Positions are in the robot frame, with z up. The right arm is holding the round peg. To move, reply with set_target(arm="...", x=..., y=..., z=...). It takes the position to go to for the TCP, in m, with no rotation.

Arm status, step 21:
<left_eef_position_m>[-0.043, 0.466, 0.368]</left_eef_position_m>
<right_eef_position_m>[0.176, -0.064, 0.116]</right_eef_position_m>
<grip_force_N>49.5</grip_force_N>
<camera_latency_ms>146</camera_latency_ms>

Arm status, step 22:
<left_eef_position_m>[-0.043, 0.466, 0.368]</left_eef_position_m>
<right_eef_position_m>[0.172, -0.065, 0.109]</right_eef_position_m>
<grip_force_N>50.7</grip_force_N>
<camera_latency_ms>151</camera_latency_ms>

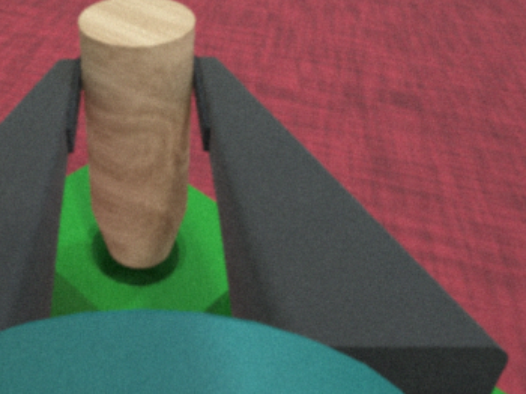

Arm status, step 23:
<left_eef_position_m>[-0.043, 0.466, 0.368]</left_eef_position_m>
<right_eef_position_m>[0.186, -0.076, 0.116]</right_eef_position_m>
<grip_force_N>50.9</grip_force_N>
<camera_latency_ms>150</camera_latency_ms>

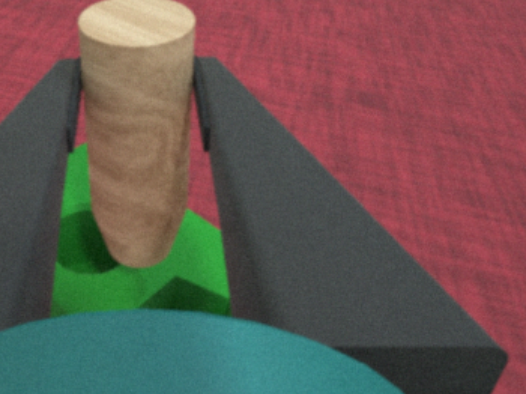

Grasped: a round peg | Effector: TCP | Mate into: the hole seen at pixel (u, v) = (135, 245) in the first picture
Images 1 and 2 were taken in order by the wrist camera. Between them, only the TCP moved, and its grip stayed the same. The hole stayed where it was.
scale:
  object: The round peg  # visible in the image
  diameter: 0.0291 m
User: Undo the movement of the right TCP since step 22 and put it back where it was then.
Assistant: set_target(arm="right", x=0.172, y=-0.065, z=0.109)

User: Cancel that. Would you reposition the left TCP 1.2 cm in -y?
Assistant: set_target(arm="left", x=-0.043, y=0.454, z=0.368)
